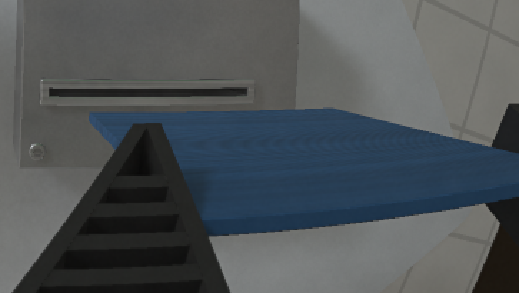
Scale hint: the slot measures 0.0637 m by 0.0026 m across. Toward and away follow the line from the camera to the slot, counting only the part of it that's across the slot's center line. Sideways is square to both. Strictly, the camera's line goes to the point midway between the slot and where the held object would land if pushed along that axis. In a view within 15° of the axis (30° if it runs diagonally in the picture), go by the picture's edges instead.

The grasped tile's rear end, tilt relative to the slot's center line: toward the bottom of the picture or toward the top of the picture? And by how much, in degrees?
Up, 1°

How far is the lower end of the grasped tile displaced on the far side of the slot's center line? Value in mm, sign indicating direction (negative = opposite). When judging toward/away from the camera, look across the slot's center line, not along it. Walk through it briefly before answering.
Leading end at (218, 115), slot at (153, 93)
Gap along the axis ≈ 44.5 mm
Pushed straight in, it lands at (166, 90)
Its miss has a component of 10.9 px further from the camera
Scale that way ≈ 3.08 px/mm
Offset = 10.9 / 3.08 = 3.5 mm
Final answer: 3.5

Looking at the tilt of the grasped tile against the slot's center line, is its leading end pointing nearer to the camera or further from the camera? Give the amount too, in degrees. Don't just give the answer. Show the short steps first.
If it were straight, the grasped tile would be seen about 24° from end-on
It's seen about 22° from end-on
Its rear end leans 24 - 22 = 2° nearer to the camera, so its leading end points further from the camera
Final answer: Further, 2°

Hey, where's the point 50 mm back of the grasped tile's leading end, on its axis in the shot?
(315, 156)

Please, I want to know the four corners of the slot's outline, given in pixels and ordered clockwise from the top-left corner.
(50, 88), (248, 87), (247, 96), (50, 96)

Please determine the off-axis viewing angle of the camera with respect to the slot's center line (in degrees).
17°
